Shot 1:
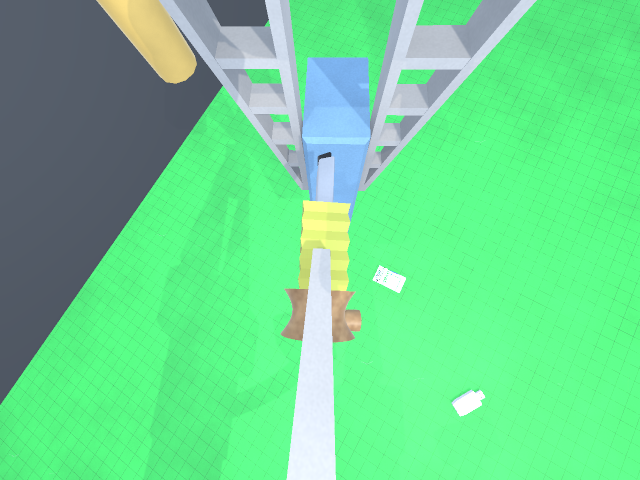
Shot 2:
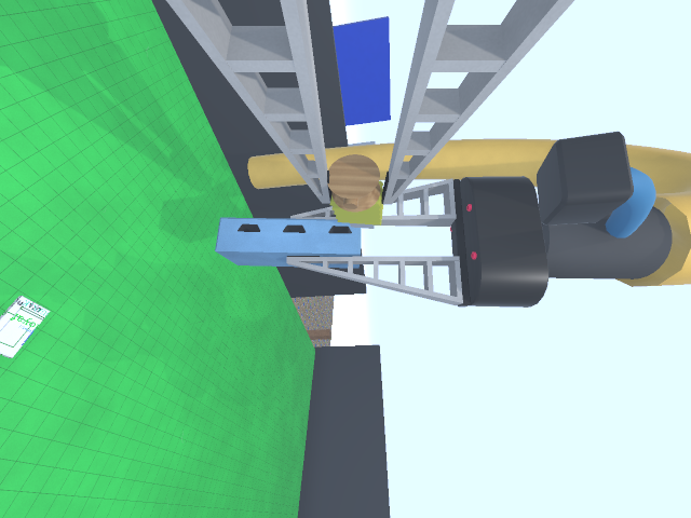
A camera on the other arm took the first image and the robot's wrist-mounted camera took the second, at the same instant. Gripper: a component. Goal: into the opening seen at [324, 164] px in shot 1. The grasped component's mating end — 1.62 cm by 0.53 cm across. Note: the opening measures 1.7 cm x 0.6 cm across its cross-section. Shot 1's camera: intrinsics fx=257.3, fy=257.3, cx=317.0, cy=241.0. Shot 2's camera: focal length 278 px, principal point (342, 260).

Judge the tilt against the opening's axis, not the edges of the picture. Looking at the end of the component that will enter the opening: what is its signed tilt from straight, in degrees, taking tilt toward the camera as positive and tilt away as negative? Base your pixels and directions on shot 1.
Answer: 7.1°

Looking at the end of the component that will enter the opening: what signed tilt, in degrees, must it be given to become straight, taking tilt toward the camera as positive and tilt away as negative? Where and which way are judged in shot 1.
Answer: -7.1°

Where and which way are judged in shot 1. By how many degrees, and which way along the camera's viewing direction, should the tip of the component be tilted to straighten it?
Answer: 7.1° away from the camera

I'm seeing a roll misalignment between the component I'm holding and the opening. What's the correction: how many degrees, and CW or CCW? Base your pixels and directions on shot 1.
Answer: 6.2° CCW

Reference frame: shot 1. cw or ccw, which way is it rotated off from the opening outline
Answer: cw

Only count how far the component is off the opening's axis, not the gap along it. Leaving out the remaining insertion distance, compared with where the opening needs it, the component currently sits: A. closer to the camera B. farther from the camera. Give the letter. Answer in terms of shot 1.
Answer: A

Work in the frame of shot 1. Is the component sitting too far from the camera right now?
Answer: No

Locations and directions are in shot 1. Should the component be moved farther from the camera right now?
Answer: Yes
